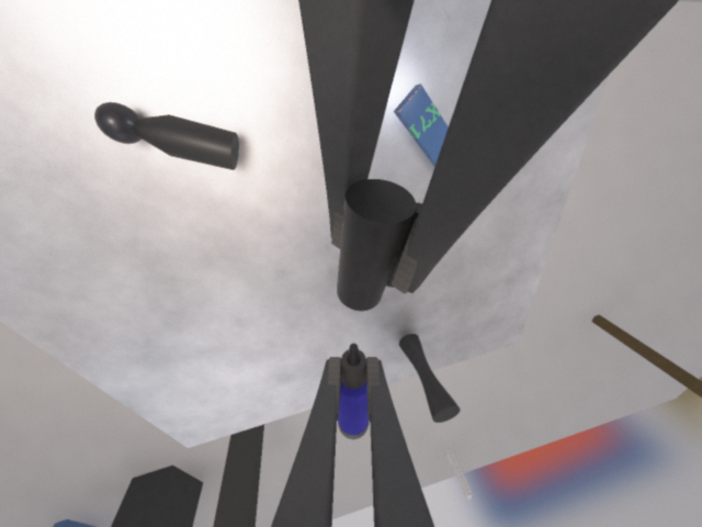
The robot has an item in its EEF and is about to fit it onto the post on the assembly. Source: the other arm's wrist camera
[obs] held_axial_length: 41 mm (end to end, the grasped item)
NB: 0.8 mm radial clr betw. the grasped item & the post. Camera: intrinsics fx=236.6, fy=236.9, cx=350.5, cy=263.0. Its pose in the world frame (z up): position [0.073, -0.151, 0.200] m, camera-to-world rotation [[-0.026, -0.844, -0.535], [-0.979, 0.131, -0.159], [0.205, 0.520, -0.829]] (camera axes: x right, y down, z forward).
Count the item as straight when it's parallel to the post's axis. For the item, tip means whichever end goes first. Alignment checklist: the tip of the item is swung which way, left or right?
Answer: left
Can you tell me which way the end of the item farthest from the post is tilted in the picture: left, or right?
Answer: Right
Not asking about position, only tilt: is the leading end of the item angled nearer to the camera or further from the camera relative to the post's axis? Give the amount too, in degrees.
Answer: further, 13 deg
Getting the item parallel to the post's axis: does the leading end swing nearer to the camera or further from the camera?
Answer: nearer
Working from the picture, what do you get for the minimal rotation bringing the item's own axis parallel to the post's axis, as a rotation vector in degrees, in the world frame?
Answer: [0, 14, 3]
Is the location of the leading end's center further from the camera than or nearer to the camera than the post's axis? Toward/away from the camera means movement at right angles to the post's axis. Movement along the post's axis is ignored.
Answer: further
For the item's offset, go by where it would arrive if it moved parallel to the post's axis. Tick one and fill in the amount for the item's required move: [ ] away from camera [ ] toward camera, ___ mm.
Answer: Toward camera, 8.0 mm
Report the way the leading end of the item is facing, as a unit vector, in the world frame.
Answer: [-0.94, 0.05, -0.34]
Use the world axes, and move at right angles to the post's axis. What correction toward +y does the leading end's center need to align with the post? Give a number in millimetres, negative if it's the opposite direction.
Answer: 3.7
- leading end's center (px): (359, 290)
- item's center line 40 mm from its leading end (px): (379, 202)
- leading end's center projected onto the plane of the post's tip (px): (358, 330)
